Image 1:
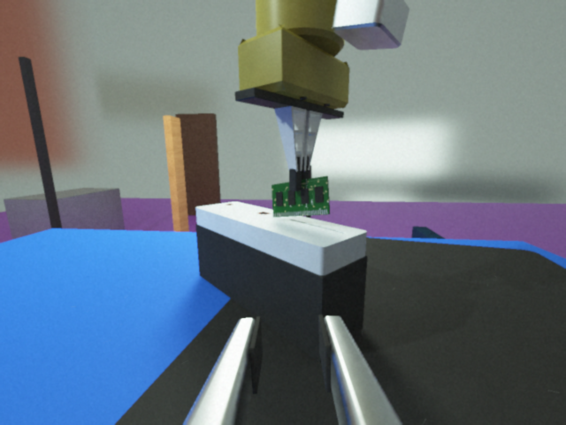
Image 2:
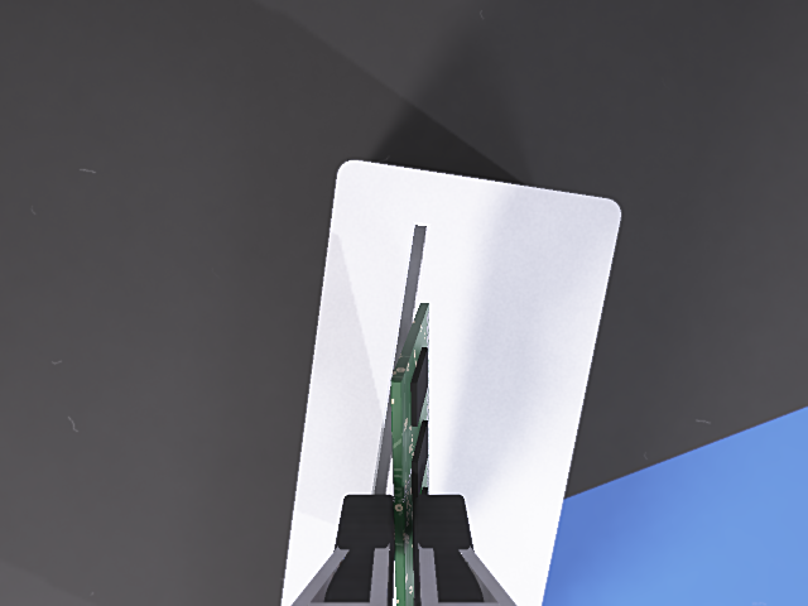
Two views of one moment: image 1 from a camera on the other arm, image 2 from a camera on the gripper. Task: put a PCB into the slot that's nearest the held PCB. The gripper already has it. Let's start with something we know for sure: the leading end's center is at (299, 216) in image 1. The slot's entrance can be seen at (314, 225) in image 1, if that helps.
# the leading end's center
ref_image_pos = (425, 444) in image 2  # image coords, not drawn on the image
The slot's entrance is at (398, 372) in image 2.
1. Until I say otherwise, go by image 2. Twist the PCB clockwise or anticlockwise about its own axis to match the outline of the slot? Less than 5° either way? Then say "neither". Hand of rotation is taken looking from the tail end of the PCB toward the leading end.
Clockwise
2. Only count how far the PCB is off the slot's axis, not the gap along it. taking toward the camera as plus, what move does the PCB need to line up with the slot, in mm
+12.5 mm
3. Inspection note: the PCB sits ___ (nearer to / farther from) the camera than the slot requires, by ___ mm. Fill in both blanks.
Farther from, 12.5 mm
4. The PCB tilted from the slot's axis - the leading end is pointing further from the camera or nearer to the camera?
Nearer
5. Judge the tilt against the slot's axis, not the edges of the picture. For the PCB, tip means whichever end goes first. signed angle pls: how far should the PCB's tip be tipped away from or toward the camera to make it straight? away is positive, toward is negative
+10°
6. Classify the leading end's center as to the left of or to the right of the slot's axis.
Right
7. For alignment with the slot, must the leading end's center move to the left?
Yes
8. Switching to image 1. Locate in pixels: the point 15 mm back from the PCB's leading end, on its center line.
(298, 198)
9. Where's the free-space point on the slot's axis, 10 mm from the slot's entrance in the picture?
(314, 214)
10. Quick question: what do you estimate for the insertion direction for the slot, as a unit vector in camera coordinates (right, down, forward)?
[0.00, 0.98, 0.21]
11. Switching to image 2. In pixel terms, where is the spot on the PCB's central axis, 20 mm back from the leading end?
(410, 509)
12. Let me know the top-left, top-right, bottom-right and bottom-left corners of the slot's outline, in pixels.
(414, 225), (427, 227), (383, 508), (372, 507)
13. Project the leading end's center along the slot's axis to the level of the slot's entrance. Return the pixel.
(424, 430)
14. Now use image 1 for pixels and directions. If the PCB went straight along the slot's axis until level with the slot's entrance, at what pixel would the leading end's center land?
(299, 224)
